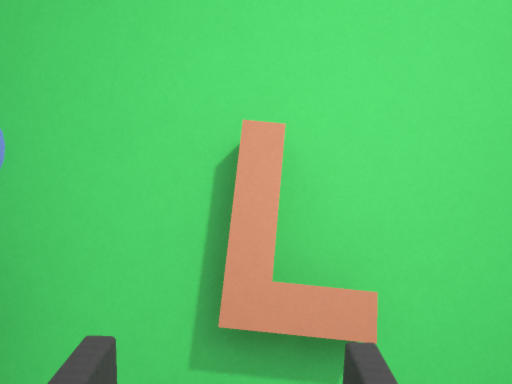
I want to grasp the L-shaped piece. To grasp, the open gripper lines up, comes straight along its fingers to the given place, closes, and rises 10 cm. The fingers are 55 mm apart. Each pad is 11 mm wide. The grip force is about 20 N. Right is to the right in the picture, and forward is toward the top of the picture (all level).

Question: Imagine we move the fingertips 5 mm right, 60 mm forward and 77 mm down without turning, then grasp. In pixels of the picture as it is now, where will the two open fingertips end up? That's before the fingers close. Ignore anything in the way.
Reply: [193, 201] and [308, 204]

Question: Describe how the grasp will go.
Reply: It's held firmly, and lifts cleanly.
